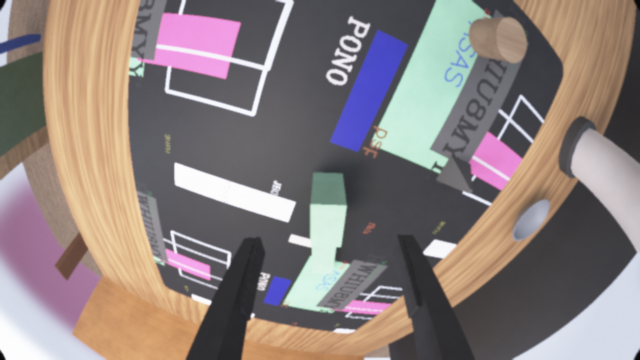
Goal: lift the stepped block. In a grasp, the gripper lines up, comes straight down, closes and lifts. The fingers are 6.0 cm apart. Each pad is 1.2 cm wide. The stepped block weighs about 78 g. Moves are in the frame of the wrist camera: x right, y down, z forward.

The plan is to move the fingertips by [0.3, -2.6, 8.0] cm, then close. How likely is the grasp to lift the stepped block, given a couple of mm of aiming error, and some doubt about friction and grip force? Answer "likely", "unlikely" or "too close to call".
too close to call

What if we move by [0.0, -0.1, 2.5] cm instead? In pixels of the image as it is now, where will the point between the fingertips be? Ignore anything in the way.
[327, 230]

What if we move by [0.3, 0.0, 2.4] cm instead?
[332, 233]

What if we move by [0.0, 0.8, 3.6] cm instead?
[326, 241]

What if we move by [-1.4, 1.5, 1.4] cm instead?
[299, 264]

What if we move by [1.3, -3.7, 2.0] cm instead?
[352, 165]

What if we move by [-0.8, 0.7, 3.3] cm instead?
[312, 240]

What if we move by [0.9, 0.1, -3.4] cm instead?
[361, 277]

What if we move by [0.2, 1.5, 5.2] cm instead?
[328, 244]
